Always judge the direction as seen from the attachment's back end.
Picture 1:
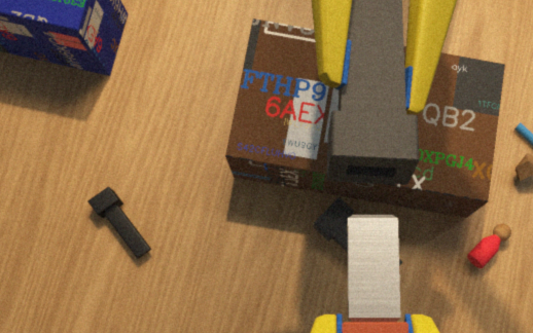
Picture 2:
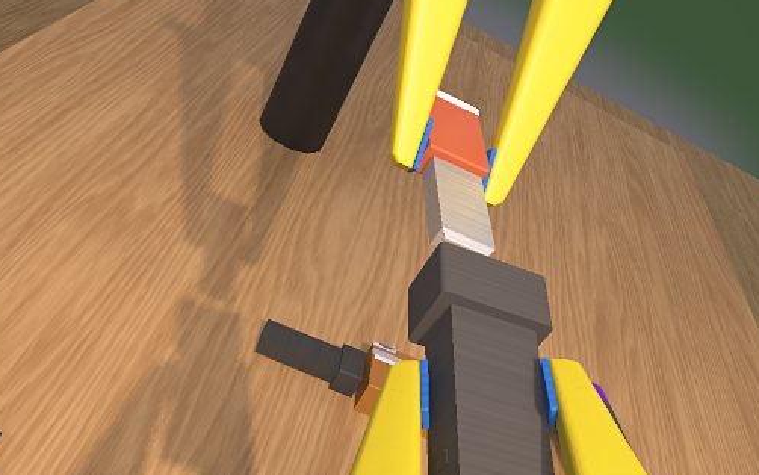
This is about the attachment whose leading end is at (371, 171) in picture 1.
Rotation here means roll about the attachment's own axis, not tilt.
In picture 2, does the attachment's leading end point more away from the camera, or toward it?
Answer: away
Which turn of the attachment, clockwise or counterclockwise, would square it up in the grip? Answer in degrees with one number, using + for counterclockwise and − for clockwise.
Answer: 27
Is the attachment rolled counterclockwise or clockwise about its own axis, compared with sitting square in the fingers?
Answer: clockwise
